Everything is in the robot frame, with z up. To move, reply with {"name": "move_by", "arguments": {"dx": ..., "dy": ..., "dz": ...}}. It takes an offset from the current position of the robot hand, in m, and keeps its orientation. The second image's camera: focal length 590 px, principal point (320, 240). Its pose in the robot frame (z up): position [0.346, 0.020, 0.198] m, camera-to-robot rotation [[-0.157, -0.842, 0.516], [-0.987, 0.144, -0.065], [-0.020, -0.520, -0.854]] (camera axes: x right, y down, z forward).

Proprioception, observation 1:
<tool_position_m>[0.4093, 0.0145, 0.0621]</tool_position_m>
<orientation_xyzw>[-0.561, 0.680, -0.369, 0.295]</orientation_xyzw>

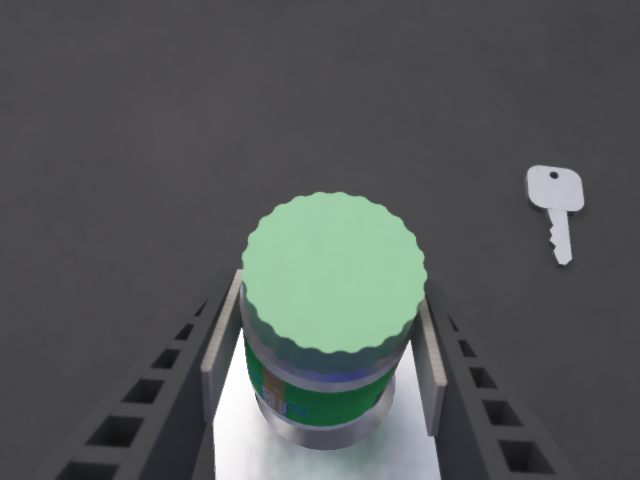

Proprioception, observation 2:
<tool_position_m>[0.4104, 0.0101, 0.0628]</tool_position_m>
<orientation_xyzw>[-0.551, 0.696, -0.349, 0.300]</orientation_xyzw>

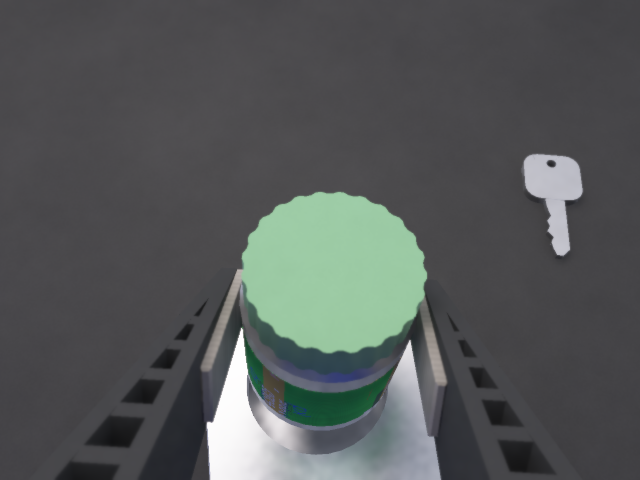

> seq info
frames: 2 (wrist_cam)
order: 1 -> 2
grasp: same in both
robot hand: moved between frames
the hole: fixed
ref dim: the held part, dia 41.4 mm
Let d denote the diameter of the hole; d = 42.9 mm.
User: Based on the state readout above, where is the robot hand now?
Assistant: [0.4104, 0.0101, 0.0628]
